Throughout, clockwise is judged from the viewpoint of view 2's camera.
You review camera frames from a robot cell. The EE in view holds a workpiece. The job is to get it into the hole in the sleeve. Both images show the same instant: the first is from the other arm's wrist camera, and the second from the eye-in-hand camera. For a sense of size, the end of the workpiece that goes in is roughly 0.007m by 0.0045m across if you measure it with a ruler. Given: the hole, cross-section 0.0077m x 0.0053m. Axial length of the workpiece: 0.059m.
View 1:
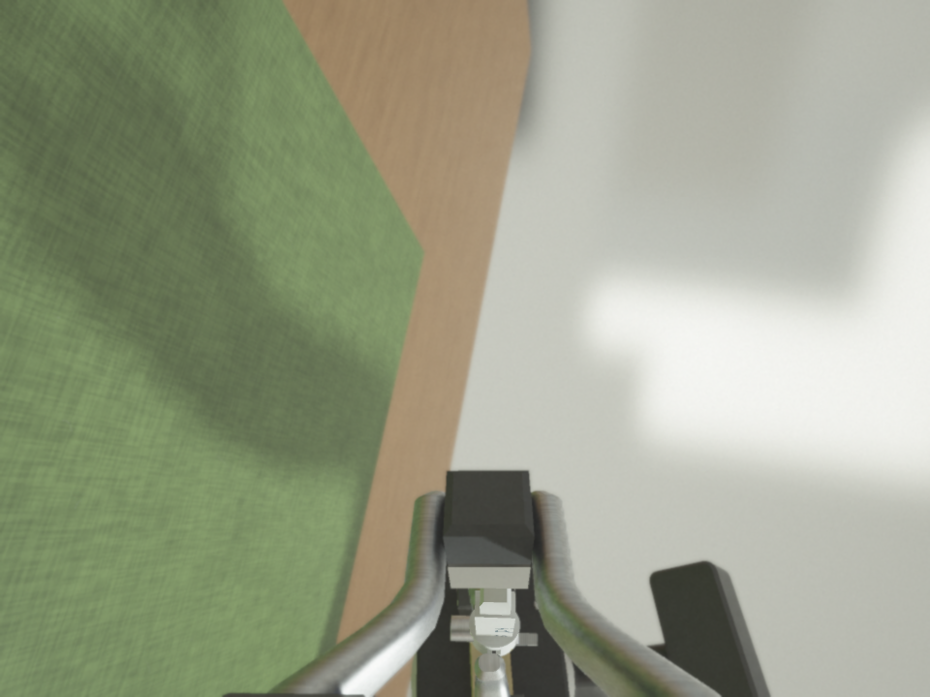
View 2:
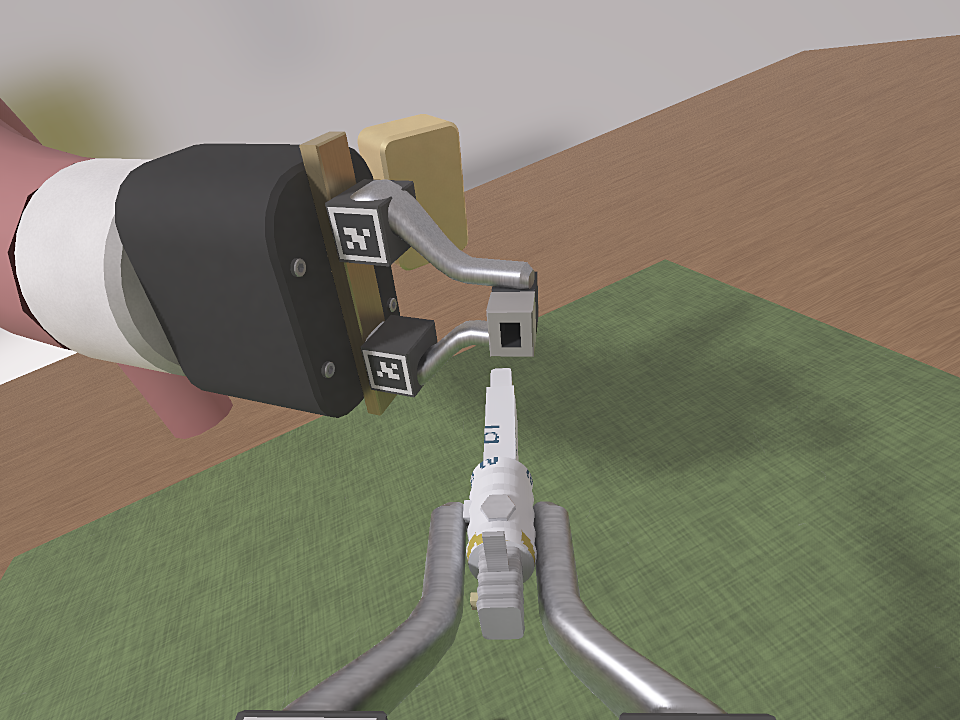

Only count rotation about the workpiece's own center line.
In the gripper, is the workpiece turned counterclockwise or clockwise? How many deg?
Counterclockwise, 4.6 deg
